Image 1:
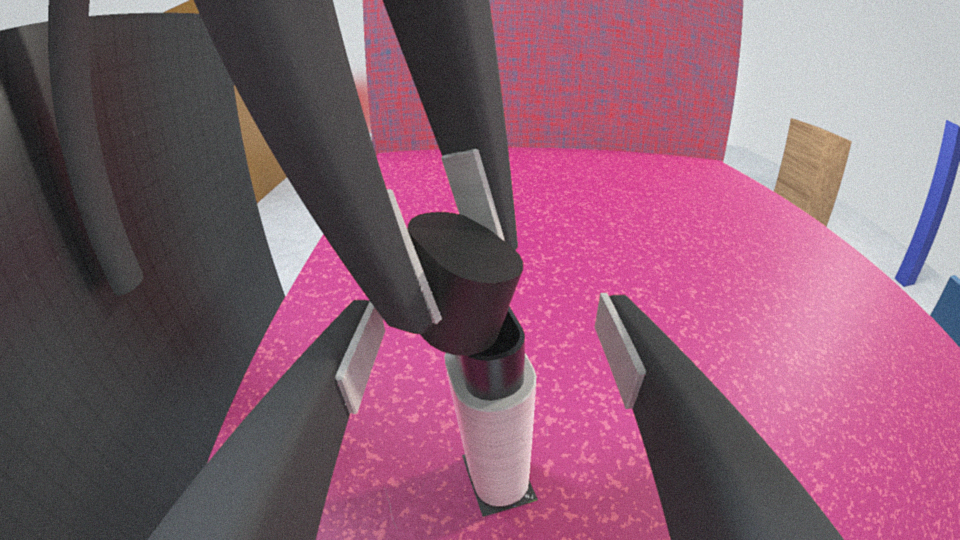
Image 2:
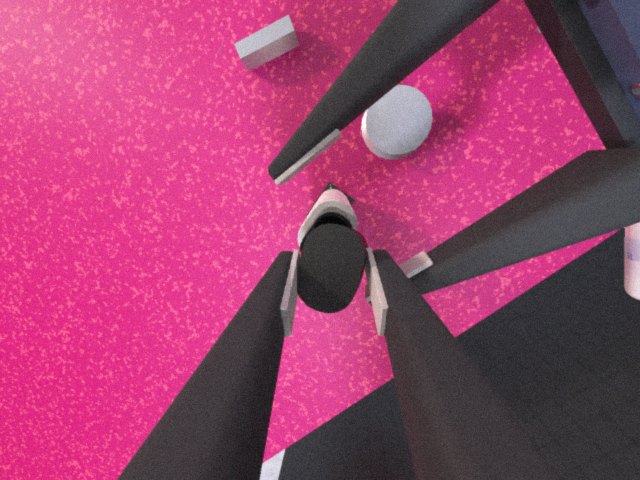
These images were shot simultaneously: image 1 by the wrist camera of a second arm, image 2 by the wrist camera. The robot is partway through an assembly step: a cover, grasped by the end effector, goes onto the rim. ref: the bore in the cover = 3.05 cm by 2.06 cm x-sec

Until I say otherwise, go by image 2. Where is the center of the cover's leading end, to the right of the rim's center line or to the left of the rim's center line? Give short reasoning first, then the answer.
Leading end at (339, 261), rim at (326, 240)
Gap along the axis ≈ 5.0 mm
Pushed straight on, it lands at (339, 258)
Its miss has a component of 13.9 px to the right
Scale that way ≈ 2.01 px/mm
Offset = 13.9 / 2.01 = 6.9 mm
So: Right
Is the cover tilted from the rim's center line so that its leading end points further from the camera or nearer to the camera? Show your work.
Leading end at (339, 261)
20 mm back along its center line: (331, 266)
If it were straight, that would be at (341, 279)
The difference has a component of 11.3 px nearer to the camera
At about 2.32 px/mm, that's 11.3 / 2.32 = 4.9 mm
Its tail end leans asin(4.9 / 20) = 14° that way, so its leading end points further from the camera
So: Further
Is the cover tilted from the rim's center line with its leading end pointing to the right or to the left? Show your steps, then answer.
Leading end at (339, 261)
20 mm back along its center line: (331, 266)
If it were straight, that would be at (341, 279)
The difference has a component of 10.0 px to the left
At about 2.49 px/mm, that's 10.0 / 2.49 = 4.0 mm
Its tail end leans asin(4.0 / 20) = 12° that way, so its leading end points to the right
So: Right
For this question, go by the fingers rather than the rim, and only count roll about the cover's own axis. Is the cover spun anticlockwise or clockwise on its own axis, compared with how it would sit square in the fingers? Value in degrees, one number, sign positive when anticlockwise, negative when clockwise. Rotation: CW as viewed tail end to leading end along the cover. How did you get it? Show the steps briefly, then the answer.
Across its leading end, its midline runs from (316, 254) to (364, 269)
Square in the fingers, that would run from (315, 261) to (365, 261)
So it's rolled about 16° clockwise
So: -16
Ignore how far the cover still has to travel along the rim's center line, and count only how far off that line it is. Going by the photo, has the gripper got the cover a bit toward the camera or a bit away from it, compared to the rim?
A bit away from the camera, 9.0 mm.
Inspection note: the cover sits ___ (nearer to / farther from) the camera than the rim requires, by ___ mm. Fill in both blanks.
Farther from, 9.0 mm
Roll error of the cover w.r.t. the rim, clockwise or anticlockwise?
Anticlockwise
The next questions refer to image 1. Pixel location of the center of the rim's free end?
(485, 324)
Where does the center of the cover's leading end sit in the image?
(446, 313)
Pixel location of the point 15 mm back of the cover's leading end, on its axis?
(456, 273)
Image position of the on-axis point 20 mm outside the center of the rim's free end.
(480, 269)
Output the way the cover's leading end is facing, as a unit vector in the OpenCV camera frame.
[-0.25, 0.81, 0.54]
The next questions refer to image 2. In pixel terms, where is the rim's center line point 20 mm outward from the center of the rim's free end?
(324, 253)
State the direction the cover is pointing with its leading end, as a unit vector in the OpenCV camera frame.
[0.23, 0.02, 0.97]
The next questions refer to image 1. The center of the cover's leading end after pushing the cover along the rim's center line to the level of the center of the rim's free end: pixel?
(448, 325)
